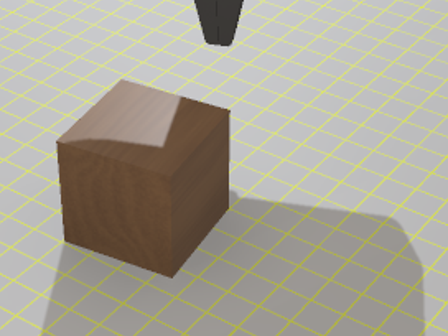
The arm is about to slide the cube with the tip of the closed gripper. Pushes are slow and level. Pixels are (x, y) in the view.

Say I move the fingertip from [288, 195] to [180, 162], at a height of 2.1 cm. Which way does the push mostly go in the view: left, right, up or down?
left

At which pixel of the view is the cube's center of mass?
[146, 176]

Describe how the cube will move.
It slides, and turns counterclockwise by about 30° (seen from above).
